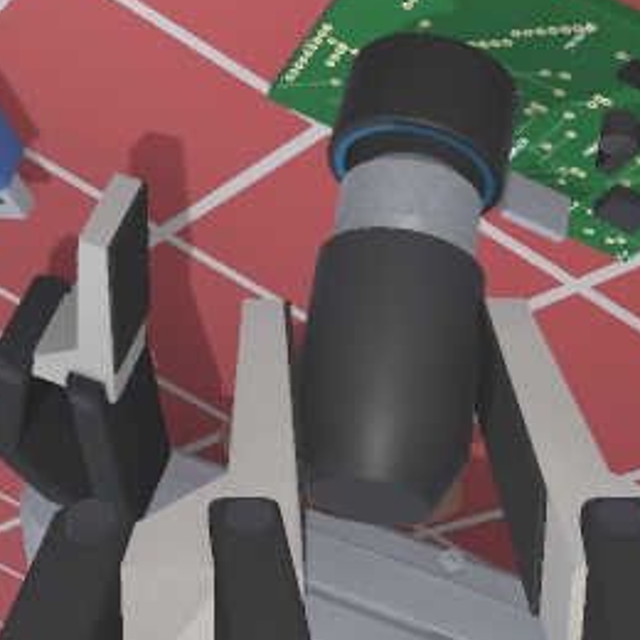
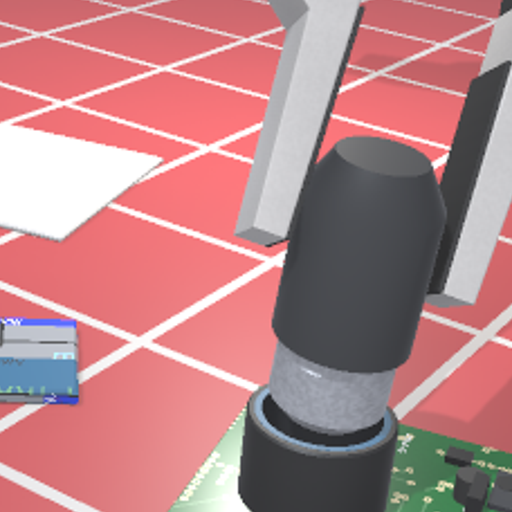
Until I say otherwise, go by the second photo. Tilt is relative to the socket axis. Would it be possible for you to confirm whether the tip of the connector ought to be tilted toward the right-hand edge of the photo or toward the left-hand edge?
It ought to be tilted toward the right-hand edge.
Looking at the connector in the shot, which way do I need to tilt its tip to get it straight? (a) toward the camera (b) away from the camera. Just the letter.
a
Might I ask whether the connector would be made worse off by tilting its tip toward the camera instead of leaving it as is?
No
